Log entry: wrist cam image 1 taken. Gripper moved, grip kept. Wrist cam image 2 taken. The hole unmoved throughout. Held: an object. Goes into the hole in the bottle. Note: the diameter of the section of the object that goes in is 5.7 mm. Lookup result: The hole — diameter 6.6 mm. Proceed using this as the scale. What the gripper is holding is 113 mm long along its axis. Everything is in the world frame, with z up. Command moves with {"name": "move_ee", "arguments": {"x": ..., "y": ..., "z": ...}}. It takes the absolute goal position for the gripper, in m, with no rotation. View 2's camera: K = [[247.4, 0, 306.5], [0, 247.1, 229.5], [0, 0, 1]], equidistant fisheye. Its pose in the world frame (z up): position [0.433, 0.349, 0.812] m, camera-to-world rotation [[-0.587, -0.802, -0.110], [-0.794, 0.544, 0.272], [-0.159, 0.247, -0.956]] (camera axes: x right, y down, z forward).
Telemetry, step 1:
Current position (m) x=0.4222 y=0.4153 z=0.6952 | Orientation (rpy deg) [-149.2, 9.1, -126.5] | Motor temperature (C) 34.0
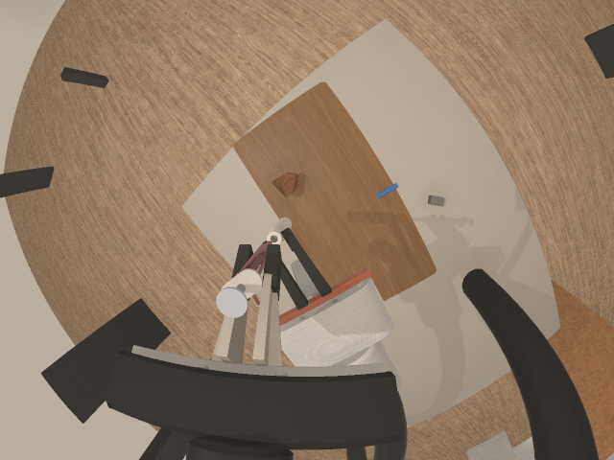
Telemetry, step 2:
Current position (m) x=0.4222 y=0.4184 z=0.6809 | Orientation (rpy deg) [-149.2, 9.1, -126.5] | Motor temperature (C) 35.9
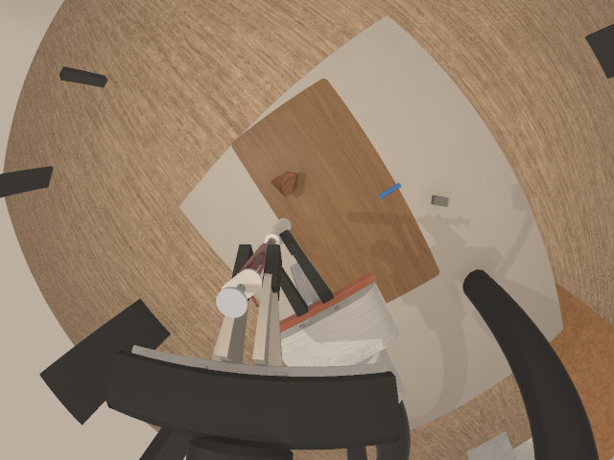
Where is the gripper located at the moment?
x=0.4222 y=0.4184 z=0.6809

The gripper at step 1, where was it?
x=0.4222 y=0.4153 z=0.6952

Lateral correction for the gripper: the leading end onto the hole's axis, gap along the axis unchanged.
{"name": "move_ee", "arguments": {"x": 0.4219, "y": 0.4170, "z": 0.6806}}

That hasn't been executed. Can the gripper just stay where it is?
{"name": "move_ee", "arguments": {"x": 0.4222, "y": 0.4184, "z": 0.6809}}
